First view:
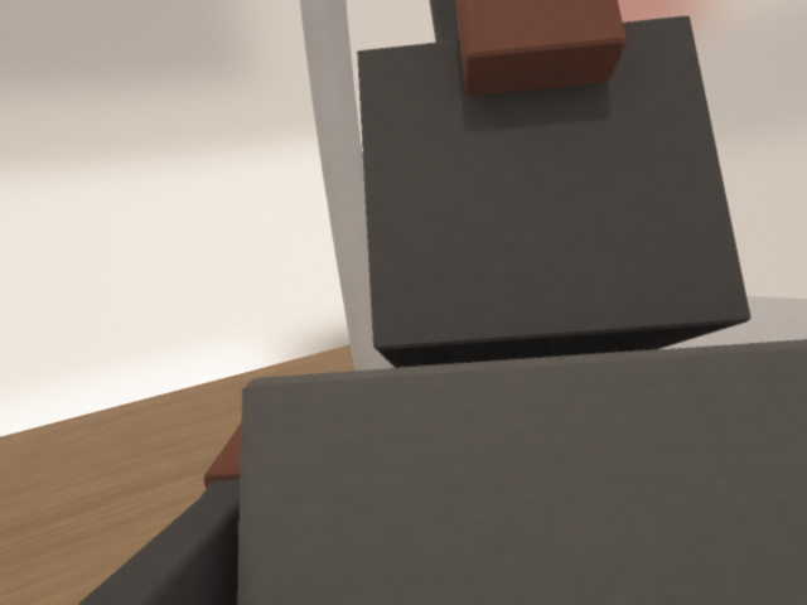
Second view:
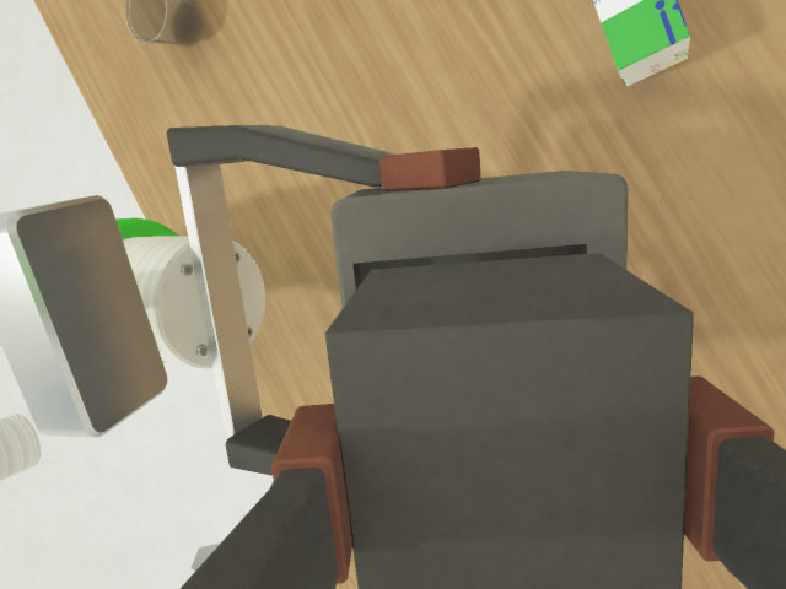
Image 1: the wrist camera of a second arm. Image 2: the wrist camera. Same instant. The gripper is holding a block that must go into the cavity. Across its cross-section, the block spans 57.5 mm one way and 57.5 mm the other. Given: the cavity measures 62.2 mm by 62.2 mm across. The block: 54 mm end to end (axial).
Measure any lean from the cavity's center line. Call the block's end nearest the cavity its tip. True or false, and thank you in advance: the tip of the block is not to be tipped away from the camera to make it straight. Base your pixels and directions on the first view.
True

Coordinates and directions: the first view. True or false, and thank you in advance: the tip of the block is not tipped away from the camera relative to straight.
False

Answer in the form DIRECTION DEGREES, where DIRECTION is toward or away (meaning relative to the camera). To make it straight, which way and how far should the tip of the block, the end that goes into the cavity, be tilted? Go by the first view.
toward 3

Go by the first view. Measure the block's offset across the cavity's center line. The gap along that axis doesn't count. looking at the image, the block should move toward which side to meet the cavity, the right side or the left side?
the right side

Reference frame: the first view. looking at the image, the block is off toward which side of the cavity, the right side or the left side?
the left side

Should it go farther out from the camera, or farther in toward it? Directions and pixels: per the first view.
Farther in toward the camera, 2.8 mm.
